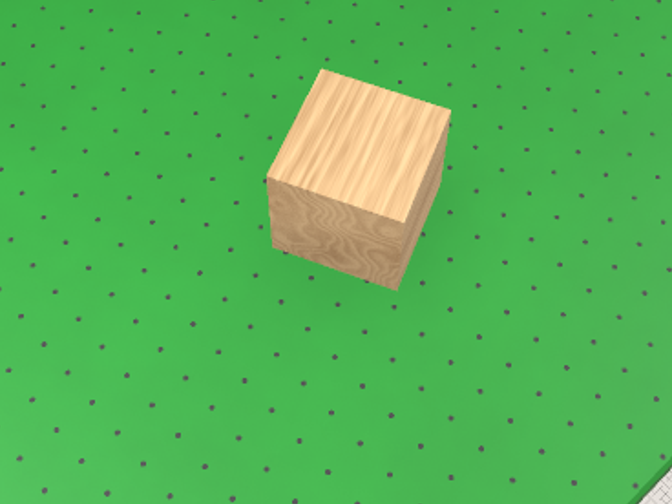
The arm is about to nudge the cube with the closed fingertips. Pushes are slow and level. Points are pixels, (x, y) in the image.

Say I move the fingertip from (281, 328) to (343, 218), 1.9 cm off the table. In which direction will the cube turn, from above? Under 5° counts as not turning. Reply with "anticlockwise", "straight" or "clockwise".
straight

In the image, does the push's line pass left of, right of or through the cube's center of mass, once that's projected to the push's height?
Through it

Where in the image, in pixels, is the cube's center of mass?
(359, 180)

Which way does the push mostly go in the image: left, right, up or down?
up
